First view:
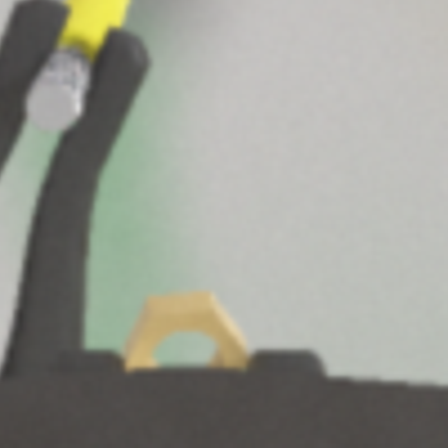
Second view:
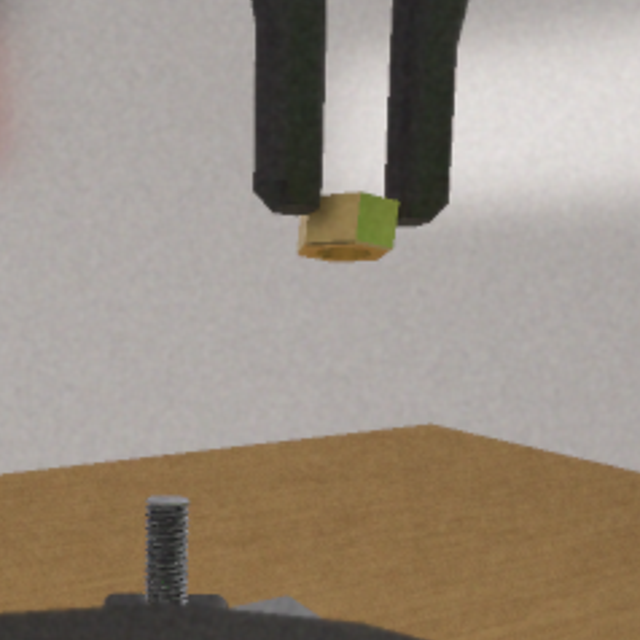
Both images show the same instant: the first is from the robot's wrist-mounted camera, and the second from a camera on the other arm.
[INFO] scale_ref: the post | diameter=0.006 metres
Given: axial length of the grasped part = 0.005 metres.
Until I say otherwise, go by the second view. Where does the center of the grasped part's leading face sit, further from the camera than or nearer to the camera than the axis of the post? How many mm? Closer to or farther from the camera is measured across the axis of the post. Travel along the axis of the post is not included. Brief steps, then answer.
The second view: leading end at (343, 253), post at (167, 499)
The first view: leading end at (182, 341), post at (51, 107)
Let g be the gap along the axis, d the offset away from the second view's camera, and s the offset to the right in the second view
s ≈ 20.0 mm
In the second view it looks 28.0 mm out along the axis: 0.98 g + 0.17 d - 0.02 s = 28.0
In the first view it looks 14.5 mm out along the axis: 0.25 g - 0.96 d + 0.1 s = 14.5
Solving: g = 29.9 mm, d = -5.2 mm
Answer: 5.2 mm nearer
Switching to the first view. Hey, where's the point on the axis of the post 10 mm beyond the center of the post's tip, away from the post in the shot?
(41, 130)
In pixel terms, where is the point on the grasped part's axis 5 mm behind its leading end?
(186, 363)
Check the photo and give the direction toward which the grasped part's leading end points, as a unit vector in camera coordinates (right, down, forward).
[-0.03, -0.34, 0.94]
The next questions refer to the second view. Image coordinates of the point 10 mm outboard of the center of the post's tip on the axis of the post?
(168, 422)
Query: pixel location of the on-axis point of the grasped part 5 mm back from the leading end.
(348, 206)
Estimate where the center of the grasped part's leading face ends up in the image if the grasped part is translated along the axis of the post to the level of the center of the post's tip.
(325, 512)
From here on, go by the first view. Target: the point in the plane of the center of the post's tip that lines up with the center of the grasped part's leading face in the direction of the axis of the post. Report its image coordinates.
(183, 233)
